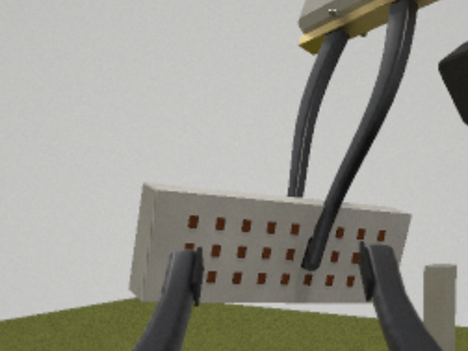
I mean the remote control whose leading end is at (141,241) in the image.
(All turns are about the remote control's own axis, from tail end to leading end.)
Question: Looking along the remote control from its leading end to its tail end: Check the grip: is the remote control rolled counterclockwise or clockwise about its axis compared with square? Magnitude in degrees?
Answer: 17.0° clockwise

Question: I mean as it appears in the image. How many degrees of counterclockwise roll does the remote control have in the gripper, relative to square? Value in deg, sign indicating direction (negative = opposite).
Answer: -17.0
